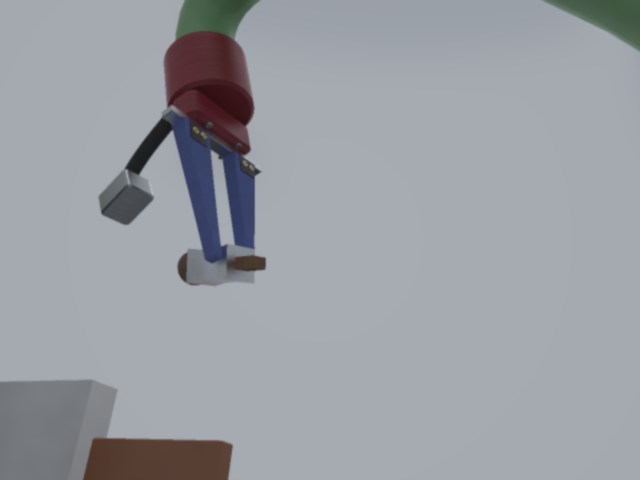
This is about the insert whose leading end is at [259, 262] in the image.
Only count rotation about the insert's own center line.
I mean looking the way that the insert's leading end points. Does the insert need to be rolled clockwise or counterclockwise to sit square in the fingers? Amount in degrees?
Counterclockwise, 12 degrees
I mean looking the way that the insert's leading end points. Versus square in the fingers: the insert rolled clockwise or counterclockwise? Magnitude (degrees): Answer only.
Clockwise, 12 degrees
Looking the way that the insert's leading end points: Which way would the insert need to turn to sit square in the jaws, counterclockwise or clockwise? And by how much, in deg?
Counterclockwise, 12 degrees
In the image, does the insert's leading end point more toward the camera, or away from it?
Toward
